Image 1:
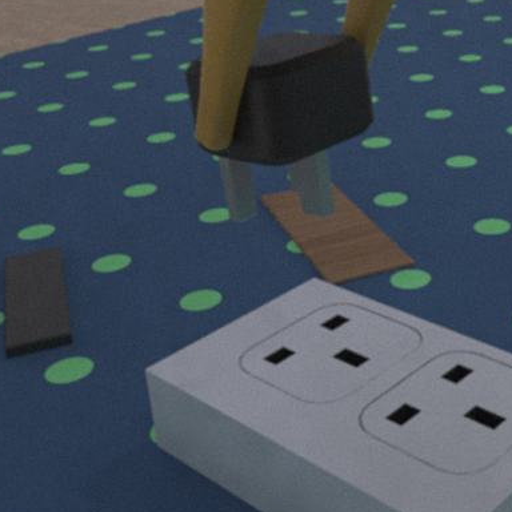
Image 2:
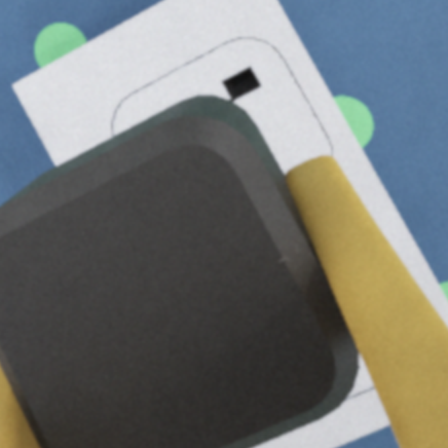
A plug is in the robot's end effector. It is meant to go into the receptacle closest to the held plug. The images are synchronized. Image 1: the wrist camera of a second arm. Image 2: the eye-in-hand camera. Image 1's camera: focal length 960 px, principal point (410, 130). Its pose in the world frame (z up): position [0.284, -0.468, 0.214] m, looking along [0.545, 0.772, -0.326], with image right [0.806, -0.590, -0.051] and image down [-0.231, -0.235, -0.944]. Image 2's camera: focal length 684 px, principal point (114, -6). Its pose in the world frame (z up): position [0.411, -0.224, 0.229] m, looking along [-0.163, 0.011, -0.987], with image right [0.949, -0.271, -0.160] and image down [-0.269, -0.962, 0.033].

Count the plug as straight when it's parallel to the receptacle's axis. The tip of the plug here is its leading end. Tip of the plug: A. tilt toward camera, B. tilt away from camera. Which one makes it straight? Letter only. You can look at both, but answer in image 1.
B

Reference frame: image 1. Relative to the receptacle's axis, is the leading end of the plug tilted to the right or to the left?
Right

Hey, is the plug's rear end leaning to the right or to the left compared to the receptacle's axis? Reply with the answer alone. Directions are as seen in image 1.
Left

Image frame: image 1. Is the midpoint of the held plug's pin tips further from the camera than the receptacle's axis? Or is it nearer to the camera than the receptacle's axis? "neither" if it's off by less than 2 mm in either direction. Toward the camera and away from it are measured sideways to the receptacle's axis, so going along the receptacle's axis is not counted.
neither

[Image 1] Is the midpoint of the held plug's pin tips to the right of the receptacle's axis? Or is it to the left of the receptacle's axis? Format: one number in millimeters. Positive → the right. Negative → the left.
-5.2
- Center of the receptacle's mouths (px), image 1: (331, 349)
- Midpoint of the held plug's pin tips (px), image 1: (299, 209)
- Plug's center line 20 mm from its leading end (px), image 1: (288, 137)
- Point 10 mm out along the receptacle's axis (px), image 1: (328, 317)
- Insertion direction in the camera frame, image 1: [0.05, 0.94, 0.33]
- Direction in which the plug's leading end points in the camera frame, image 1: [0.11, 0.95, 0.29]
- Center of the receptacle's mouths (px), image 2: (219, 141)
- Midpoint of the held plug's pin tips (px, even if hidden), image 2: (185, 206)
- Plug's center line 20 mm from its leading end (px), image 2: (171, 246)
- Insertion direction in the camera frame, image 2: [0.16, -0.03, 0.99]
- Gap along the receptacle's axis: 44.1 mm
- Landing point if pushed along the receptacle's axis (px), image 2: (196, 142)
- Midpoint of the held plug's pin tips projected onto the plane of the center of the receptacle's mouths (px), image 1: (313, 354)
